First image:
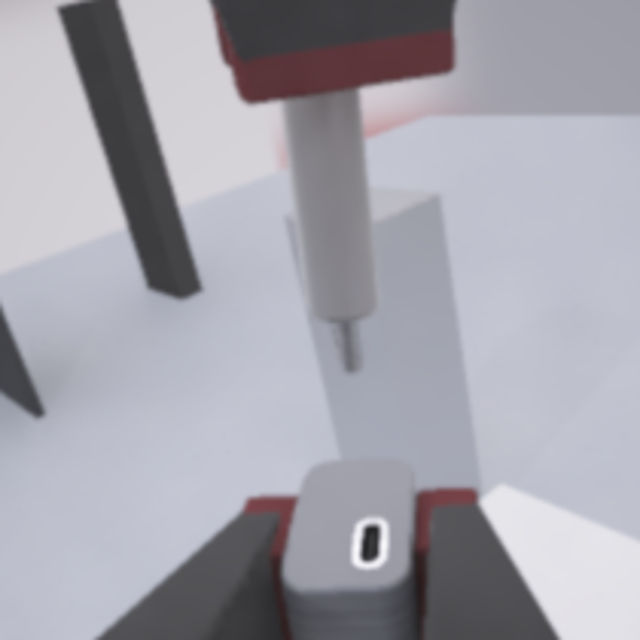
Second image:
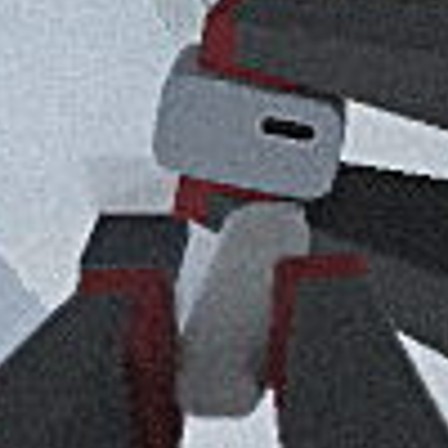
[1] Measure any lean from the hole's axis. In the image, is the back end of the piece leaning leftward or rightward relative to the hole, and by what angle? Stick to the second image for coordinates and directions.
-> Leftward, 3°
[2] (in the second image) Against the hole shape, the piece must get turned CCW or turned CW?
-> CW
